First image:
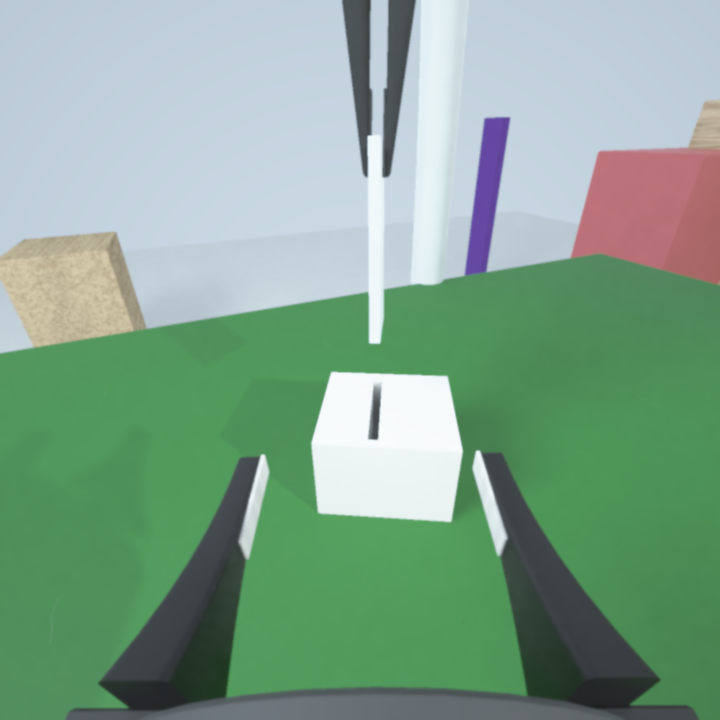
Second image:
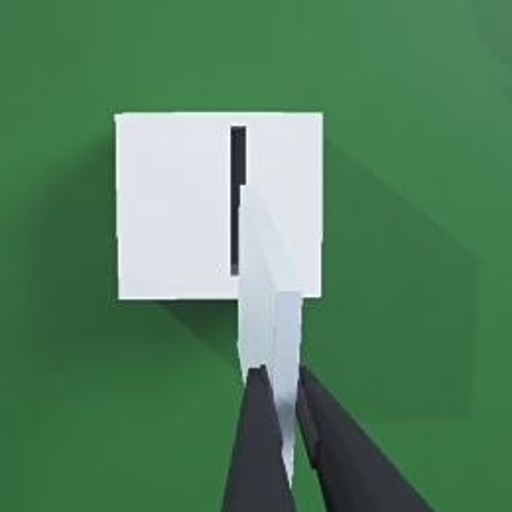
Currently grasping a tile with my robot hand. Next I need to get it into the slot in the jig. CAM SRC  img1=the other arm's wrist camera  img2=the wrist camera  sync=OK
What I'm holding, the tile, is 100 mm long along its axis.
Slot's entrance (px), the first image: (375, 407)
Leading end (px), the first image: (377, 329)
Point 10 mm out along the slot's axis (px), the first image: (375, 394)
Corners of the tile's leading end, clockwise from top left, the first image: (375, 318), (383, 318), (379, 343), (369, 343)
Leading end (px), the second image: (246, 268)
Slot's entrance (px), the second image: (238, 201)
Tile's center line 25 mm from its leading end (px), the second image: (253, 294)
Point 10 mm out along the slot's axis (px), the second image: (240, 202)
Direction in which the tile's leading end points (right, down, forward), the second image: [-0.04, -0.41, 0.91]
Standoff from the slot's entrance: 44 mm
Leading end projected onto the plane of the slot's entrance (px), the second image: (239, 253)
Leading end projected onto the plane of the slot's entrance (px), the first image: (376, 388)
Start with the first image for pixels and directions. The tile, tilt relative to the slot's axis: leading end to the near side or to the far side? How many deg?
11° to the near side
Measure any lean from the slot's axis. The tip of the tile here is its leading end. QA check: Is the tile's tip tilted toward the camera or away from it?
The tip is tilted 11° toward the camera.
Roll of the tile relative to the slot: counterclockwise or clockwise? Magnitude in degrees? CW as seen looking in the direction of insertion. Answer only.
0°
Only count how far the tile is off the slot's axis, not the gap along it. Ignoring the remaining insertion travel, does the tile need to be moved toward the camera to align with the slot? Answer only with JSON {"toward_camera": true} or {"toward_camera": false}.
{"toward_camera": true}
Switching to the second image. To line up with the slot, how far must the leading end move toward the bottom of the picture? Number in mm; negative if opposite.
-21
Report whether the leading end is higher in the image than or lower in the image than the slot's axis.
Lower
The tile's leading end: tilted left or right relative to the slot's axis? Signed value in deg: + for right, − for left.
-1
